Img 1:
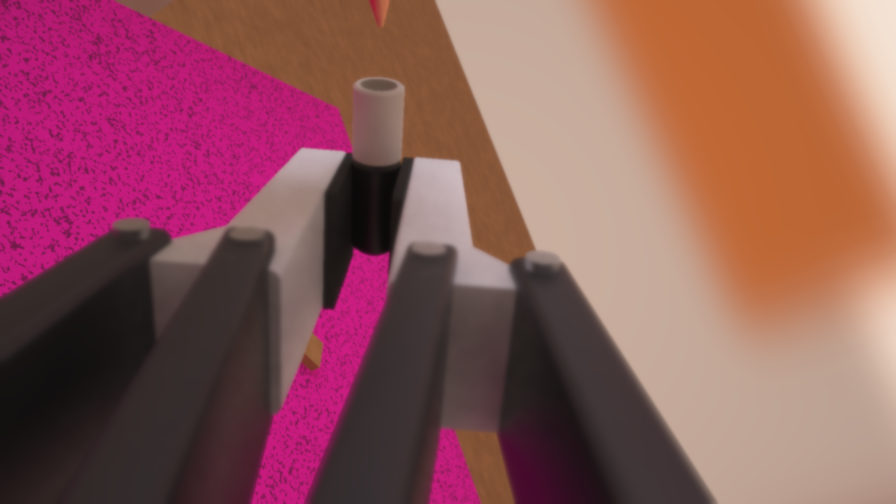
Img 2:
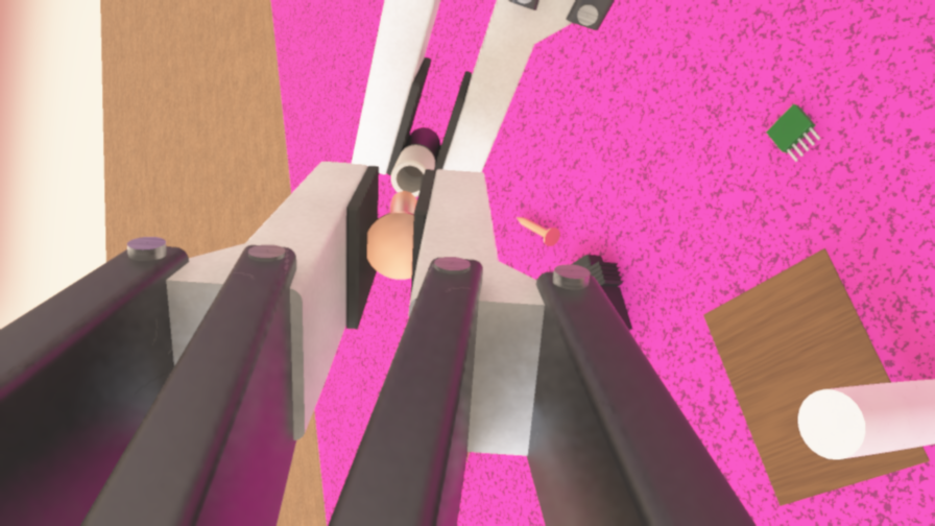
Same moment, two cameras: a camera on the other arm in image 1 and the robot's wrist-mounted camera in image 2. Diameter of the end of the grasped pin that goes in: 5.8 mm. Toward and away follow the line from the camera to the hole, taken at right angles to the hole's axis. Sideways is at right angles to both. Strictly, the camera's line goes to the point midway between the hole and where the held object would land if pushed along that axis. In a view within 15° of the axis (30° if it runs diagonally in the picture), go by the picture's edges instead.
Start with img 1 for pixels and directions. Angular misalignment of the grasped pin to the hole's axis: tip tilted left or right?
right

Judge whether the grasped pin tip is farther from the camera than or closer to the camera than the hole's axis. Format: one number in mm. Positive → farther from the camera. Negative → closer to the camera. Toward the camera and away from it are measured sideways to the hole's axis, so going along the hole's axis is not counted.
0.3

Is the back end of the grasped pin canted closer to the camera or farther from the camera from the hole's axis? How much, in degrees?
closer, 5.2 deg

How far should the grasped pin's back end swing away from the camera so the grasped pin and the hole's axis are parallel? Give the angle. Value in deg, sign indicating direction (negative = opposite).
5.2

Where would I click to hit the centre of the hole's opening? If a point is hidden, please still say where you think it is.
(379, 84)

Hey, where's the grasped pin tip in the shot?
(380, 26)

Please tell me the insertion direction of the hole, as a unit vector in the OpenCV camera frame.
[-0.08, 0.85, 0.52]

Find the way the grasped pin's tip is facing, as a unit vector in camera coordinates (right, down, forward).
[0.00, 0.80, 0.60]

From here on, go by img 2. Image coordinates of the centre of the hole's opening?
(410, 179)

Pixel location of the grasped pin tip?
(404, 194)

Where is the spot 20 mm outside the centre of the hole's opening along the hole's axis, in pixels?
(399, 206)

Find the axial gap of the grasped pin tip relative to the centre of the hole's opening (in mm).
10.4 mm

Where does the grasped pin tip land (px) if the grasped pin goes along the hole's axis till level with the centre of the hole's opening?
(410, 180)

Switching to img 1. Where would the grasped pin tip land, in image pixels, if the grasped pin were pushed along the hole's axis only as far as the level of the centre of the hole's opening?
(378, 84)

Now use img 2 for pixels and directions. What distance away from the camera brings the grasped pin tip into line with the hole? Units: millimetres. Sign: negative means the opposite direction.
-0.3

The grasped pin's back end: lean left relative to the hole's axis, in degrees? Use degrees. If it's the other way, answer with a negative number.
-3.9
